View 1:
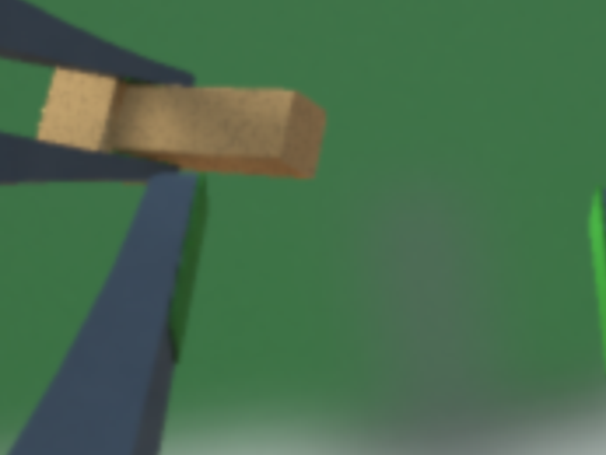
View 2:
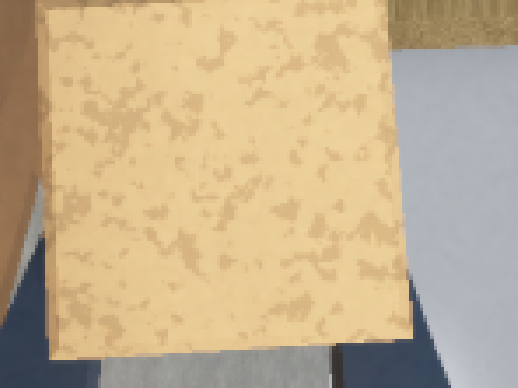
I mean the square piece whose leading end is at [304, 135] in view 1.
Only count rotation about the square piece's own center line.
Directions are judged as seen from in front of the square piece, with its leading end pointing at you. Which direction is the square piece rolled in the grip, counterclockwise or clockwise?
clockwise
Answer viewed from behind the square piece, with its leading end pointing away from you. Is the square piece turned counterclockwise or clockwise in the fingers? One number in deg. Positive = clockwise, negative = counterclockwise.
-6
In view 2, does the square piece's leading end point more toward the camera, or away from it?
away
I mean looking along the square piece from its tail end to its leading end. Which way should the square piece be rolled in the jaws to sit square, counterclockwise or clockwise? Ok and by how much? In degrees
clockwise, 6°
